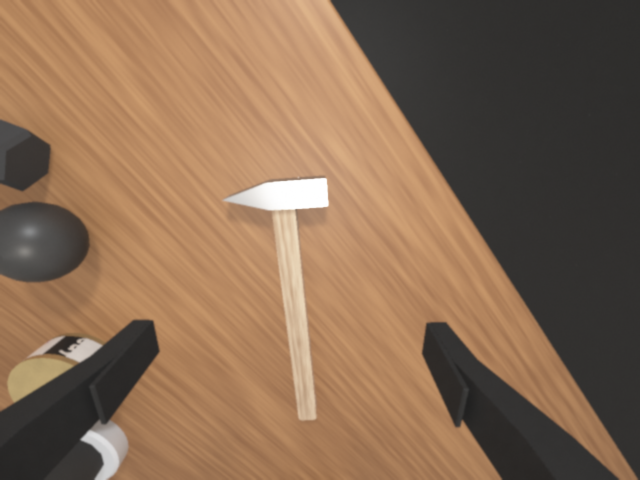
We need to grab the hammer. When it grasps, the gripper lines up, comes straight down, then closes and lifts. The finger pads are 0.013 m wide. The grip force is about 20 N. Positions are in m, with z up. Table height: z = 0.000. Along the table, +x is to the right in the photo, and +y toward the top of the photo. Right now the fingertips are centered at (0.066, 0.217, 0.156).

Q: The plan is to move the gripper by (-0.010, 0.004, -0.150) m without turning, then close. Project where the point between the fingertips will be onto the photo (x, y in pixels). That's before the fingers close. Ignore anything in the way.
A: (295, 216)

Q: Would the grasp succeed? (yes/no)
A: yes
